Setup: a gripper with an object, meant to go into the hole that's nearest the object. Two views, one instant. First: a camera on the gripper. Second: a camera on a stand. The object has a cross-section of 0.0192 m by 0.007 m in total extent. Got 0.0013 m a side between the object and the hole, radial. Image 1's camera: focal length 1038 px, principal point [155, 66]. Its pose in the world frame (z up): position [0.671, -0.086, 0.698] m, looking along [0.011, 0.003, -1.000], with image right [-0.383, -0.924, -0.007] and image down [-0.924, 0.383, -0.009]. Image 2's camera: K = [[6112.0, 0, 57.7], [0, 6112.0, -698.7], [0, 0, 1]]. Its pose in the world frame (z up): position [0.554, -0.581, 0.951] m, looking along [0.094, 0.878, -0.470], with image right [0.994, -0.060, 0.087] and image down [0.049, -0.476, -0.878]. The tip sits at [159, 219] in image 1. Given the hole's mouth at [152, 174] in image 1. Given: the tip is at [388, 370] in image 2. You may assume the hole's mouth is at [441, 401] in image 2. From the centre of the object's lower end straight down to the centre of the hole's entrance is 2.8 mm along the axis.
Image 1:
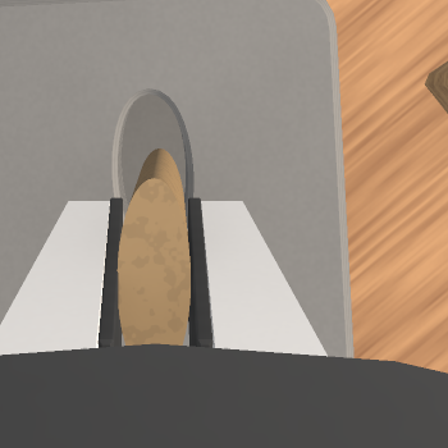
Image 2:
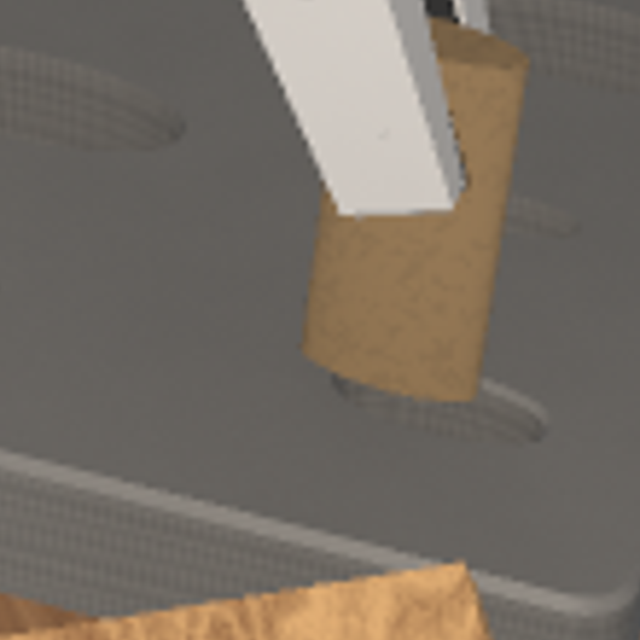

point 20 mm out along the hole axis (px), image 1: [151, 190]
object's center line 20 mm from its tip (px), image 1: [157, 243]
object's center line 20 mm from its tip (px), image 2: [411, 213]
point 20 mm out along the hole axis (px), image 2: [464, 246]
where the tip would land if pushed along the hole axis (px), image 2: [385, 391]
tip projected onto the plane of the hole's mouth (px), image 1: [159, 216]
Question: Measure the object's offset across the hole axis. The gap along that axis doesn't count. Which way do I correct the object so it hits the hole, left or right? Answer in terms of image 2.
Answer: right
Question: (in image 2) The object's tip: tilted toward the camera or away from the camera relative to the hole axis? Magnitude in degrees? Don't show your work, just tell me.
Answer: toward, 1°
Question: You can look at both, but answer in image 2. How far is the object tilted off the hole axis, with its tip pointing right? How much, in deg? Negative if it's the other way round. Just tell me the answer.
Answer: 0
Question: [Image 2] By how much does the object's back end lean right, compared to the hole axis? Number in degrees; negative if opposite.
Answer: 0
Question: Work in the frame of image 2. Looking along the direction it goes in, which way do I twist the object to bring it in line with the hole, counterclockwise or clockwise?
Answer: Twist it 3° counterclockwise.
